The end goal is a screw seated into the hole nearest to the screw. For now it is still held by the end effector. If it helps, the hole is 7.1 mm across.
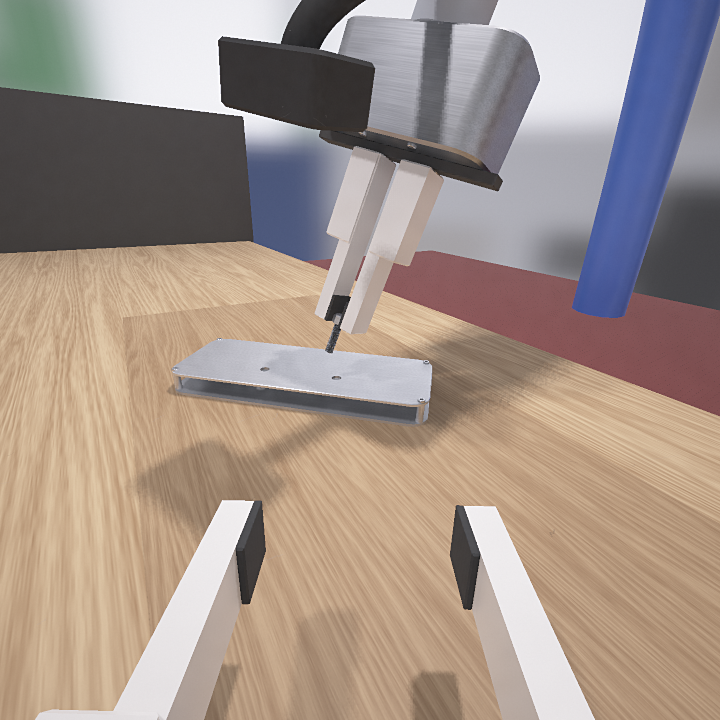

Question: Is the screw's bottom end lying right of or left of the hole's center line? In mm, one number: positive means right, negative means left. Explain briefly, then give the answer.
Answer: Tip at (328, 351), hole at (336, 377)
Gap along the axis ≈ 20.5 mm
Pushed straight in, it lands at (328, 377)
Its miss has a component of 7.6 px left
Scale that way ≈ 1.38 px/mm
Offset = 7.6 / 1.38 = 5.5 mm
Answer: -5.5

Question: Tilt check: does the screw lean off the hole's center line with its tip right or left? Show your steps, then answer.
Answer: Tip at (328, 351)
10 mm back along its center line: (333, 338)
If it were straight, that would be at (328, 338)
The difference has a component of 4.7 px right
At about 1.45 px/mm, that's 4.7 / 1.45 = 3.2 mm
Its rear end leans asin(3.2 / 10) = 19° that way, so its tip points left
Answer: Left
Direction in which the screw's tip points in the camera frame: [-0.35, 0.88, 0.32]
